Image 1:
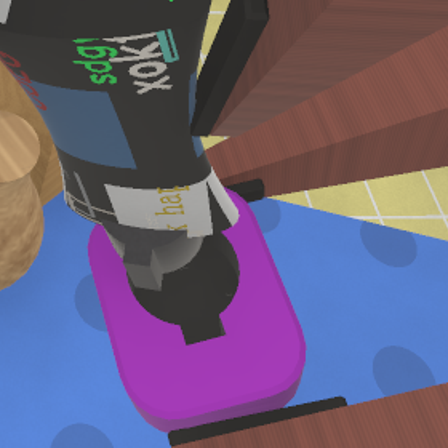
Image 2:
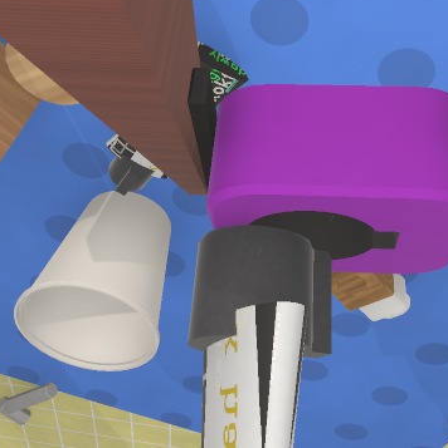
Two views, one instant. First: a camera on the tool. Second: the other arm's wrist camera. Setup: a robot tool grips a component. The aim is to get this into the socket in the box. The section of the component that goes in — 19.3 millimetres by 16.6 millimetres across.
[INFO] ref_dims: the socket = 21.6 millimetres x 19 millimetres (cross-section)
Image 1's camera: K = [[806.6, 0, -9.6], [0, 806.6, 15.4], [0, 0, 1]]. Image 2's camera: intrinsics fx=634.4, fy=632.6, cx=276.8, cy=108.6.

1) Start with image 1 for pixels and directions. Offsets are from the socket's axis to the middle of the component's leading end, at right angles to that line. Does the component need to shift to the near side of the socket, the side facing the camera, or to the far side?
near
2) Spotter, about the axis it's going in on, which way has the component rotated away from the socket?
Clockwise
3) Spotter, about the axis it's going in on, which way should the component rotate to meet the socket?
Counterclockwise
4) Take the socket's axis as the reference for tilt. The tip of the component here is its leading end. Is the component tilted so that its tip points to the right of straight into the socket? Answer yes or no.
yes
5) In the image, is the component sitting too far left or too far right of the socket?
Left
